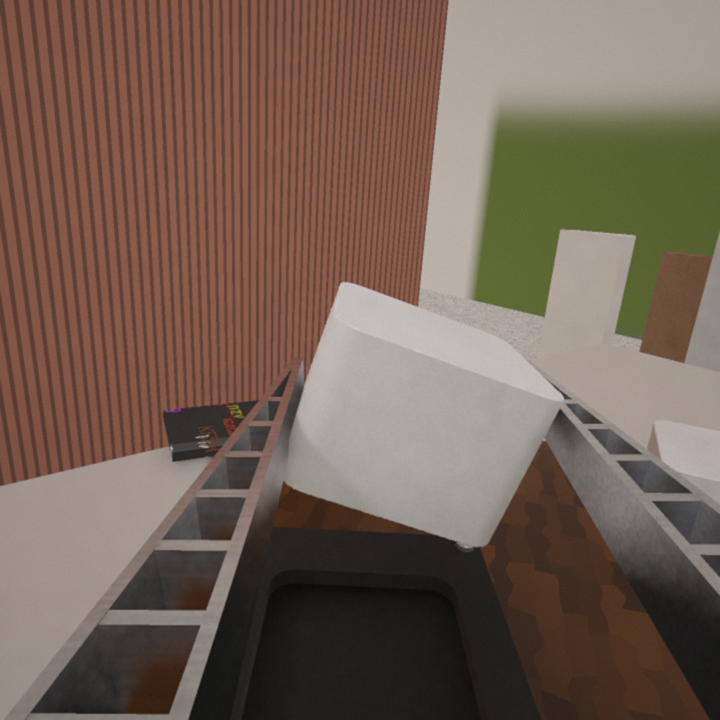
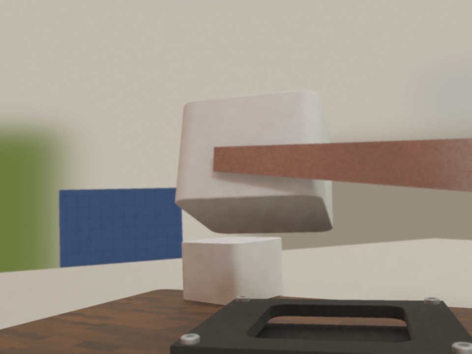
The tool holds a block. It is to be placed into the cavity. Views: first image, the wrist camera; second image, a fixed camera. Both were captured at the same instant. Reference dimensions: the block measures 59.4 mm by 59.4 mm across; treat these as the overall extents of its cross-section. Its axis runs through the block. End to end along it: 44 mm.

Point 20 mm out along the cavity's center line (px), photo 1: (368, 590)
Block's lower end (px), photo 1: (381, 461)
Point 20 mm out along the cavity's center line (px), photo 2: (328, 270)
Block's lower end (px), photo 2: (259, 217)
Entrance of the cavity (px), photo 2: (331, 319)
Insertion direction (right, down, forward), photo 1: [-0.06, 0.95, 0.30]
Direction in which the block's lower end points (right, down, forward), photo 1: [-0.35, 0.89, 0.28]

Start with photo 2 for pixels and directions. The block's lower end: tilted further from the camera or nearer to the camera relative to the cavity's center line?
Nearer

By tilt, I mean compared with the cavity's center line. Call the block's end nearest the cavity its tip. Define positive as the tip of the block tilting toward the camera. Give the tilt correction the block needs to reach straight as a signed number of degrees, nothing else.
-16
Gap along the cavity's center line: 42.4 mm
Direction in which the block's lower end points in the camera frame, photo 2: [-0.04, 0.94, -0.34]
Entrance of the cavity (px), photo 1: (363, 649)
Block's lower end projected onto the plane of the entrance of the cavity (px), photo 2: (263, 316)

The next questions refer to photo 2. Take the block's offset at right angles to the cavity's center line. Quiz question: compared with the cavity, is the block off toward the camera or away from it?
Away from it

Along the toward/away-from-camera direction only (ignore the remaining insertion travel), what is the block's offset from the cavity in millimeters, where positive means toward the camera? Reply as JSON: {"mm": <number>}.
{"mm": -7.4}
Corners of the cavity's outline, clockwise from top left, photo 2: (272, 304), (403, 305), (416, 343), (240, 337)
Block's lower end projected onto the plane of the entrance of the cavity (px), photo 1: (372, 575)
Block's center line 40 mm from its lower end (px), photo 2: (261, 133)

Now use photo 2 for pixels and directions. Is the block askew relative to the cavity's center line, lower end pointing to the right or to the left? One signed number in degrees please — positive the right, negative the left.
-3
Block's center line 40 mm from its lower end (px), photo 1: (432, 343)

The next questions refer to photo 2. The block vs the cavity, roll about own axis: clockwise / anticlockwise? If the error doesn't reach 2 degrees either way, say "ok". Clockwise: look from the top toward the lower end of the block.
ok

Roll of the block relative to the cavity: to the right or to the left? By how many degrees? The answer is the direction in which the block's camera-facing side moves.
0 degrees

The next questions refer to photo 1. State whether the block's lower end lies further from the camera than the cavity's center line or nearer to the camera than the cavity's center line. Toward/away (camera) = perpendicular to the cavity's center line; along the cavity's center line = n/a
Further

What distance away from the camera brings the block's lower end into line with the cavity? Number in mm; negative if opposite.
-28.9
